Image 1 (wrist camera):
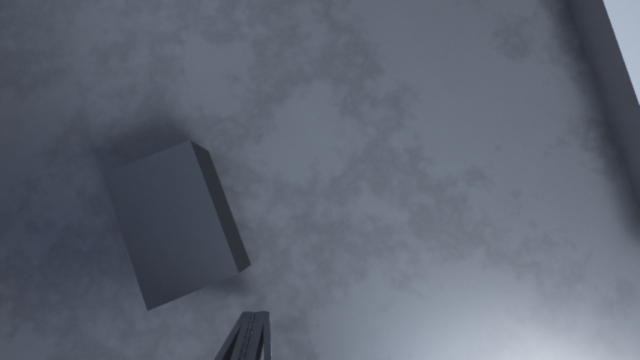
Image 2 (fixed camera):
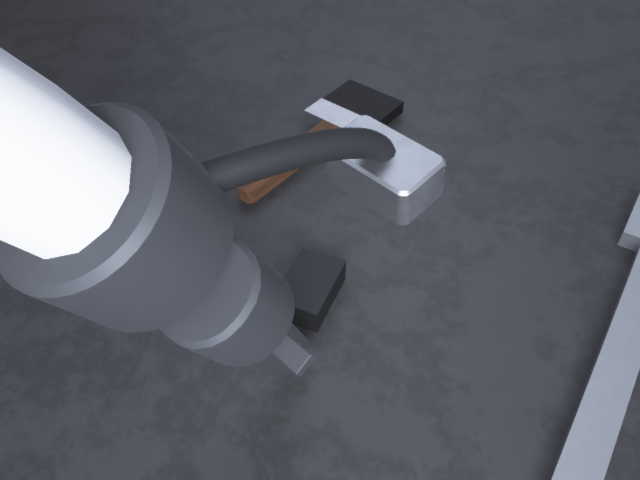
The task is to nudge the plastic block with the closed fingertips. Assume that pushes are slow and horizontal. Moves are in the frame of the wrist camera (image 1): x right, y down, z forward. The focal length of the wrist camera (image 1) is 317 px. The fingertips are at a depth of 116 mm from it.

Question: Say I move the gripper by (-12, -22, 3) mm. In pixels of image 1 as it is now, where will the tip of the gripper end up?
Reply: (227, 255)

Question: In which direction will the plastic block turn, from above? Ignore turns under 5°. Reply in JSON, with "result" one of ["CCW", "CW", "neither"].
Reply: {"result": "CCW"}
